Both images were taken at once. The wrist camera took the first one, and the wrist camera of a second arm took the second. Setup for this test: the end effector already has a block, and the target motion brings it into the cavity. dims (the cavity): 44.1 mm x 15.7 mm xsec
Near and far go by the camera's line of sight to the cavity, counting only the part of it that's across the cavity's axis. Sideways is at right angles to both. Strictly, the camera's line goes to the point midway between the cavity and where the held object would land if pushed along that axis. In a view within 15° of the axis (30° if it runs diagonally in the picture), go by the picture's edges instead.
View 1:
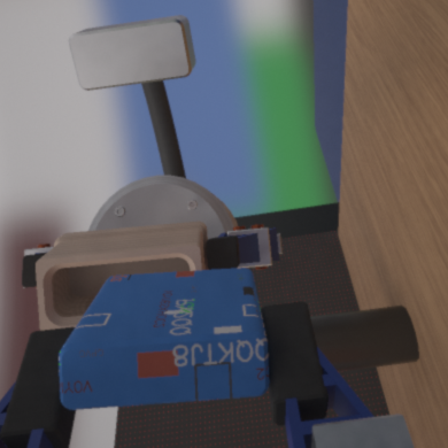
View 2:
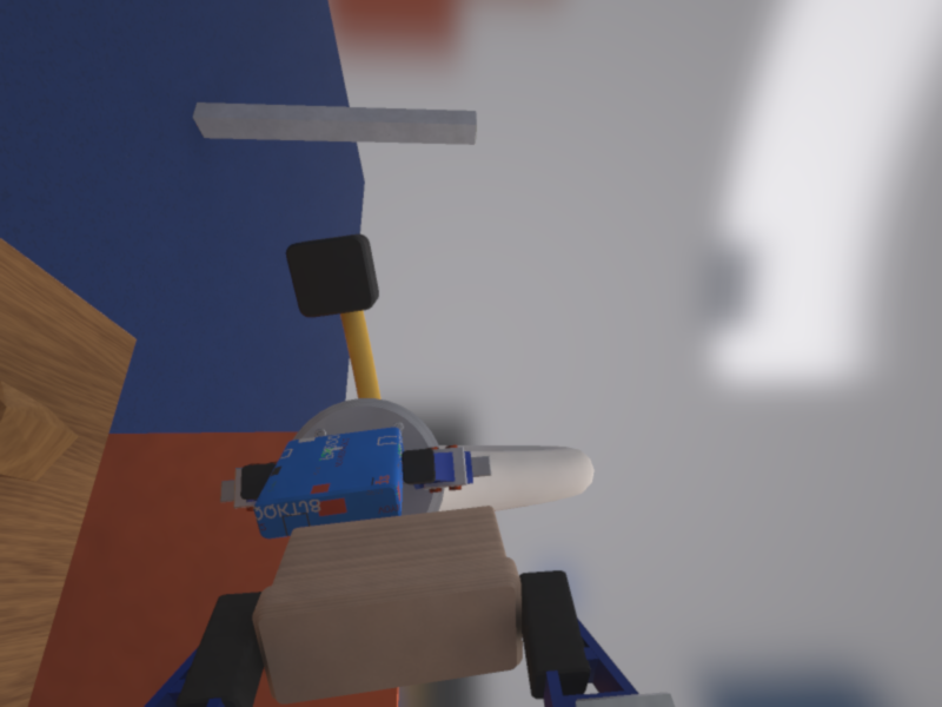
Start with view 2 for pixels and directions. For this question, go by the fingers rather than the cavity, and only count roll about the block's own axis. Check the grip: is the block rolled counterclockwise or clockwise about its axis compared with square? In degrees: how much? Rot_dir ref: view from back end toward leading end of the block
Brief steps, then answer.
Across its leading end, its midline runs from [258, 522] to [396, 503]
Square in the fingers, that would run from [258, 520] to [396, 505]
So it's rolled about 3° clockwise
Answer: 3° clockwise

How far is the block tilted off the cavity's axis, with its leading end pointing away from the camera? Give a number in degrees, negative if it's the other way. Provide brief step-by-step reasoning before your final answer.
Leading end at [328, 512]
30 mm back along its center line: [343, 460]
If it were straight, that would be at [343, 460]
The difference has a component of 0.0 px towards the camera
At about 2.52 px/mm, that's 0.0 / 2.52 = 0.0 mm
Its back end leans asin(0.0 / 30) = 0° that way
Answer: 0

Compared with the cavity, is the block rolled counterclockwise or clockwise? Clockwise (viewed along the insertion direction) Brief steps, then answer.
Across its leading end, its midline runs from [258, 522] to [396, 503]
Matched to the cavity, that would run from [258, 520] to [396, 505]
So it's rolled about 2° clockwise
Answer: Clockwise

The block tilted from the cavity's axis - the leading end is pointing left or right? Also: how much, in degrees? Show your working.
Leading end at [328, 512]
30 mm back along its center line: [343, 460]
If it were straight, that would be at [343, 460]
The difference has a component of 0.0 px left
At about 2.9 px/mm, that's 0.0 / 2.9 = 0.0 mm
Its back end leans asin(0.0 / 30) = 0° that way
Answer: 0°
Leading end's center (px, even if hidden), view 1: [180, 293]
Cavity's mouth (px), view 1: [120, 289]
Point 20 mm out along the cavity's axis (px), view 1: [105, 317]
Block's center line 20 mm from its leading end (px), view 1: [174, 327]
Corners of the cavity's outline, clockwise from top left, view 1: [48, 271], [188, 258], [192, 307], [52, 321]
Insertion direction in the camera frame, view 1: [-0.05, 0.01, 1.00]
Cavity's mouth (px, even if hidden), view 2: [398, 554]
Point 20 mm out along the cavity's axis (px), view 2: [400, 508]
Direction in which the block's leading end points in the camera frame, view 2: [0.11, 0.29, -0.95]
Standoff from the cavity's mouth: 17.0 mm
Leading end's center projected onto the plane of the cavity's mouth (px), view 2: [317, 553]
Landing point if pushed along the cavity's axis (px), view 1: [185, 272]
